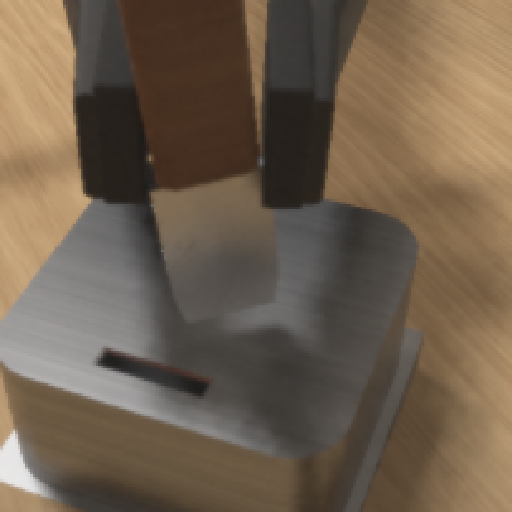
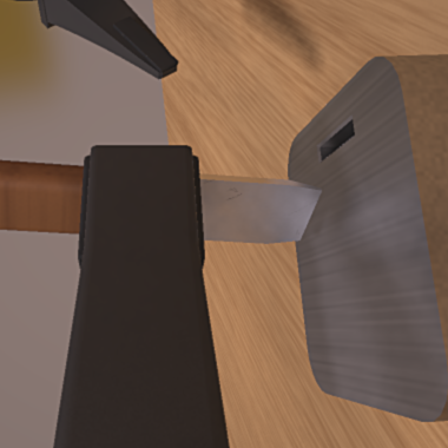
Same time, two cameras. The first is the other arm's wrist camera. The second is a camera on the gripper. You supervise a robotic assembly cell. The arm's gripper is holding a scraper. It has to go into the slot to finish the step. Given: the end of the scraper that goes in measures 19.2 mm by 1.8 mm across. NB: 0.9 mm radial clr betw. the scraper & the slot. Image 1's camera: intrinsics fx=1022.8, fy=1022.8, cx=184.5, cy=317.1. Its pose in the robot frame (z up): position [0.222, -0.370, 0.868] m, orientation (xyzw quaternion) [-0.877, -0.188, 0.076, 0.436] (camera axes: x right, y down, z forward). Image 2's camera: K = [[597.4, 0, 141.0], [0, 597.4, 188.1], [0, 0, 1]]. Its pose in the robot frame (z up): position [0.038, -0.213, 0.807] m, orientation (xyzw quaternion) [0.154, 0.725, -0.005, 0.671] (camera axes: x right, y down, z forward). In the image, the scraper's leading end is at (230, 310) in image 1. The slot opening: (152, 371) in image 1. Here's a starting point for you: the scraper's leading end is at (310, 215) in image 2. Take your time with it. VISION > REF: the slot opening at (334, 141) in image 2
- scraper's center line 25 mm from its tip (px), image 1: (214, 212)
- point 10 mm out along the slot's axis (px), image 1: (149, 333)
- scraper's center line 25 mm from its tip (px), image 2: (205, 208)
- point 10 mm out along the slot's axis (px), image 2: (290, 142)
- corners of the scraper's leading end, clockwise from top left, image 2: (320, 187), (322, 190), (300, 240), (299, 237)
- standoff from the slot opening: 4.5 mm
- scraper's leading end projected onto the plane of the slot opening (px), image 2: (328, 214)
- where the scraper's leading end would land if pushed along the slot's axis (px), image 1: (230, 327)

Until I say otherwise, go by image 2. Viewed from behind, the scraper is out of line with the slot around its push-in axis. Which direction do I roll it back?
Clockwise

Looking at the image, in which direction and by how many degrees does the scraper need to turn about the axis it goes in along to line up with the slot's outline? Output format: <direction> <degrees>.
clockwise 34

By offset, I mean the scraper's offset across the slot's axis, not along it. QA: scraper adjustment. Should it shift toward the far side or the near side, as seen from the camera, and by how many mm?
Near side, 5.2 mm

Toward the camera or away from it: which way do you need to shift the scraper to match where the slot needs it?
Toward

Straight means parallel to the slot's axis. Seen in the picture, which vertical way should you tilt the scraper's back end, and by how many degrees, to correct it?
Down, 6°

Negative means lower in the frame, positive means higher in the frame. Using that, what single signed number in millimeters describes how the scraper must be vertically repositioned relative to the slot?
+16.8 mm

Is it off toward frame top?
No

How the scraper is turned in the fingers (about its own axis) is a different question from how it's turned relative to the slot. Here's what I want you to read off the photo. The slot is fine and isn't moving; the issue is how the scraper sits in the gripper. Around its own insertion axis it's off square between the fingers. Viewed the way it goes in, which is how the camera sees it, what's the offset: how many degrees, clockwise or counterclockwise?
14 degrees counterclockwise

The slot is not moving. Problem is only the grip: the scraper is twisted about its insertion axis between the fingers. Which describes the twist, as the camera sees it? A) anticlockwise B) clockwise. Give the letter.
A

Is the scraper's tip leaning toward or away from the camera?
It's leaning away from the camera.

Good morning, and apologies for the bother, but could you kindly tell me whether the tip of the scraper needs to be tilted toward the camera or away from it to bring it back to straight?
Toward
